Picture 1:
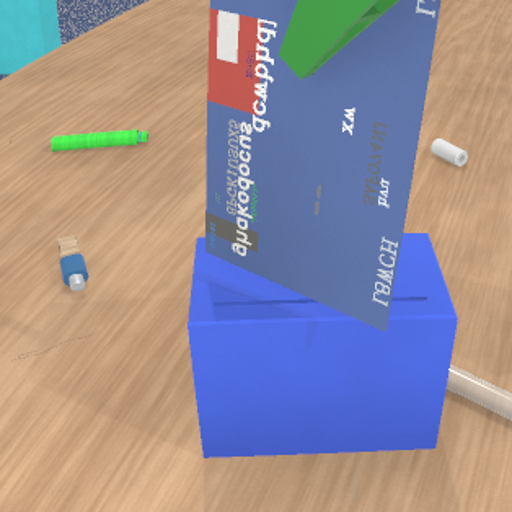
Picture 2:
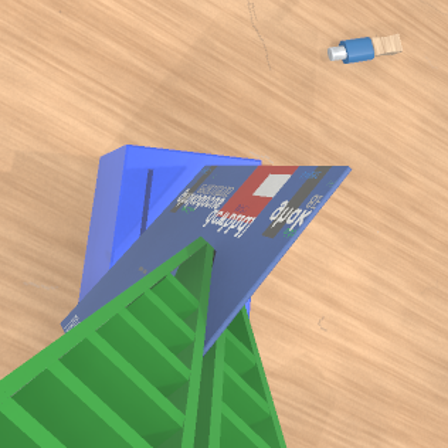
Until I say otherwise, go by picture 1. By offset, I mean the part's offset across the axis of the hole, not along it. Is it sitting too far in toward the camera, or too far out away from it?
Too far in toward the camera
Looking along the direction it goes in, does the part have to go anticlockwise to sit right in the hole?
Yes
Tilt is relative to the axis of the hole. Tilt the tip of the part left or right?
Right
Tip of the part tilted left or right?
Left
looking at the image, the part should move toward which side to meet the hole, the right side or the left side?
the right side
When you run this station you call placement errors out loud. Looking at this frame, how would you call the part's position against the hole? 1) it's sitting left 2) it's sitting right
1
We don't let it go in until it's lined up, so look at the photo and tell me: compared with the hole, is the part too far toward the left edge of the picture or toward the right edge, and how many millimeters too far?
Toward the left edge, 7.7 mm
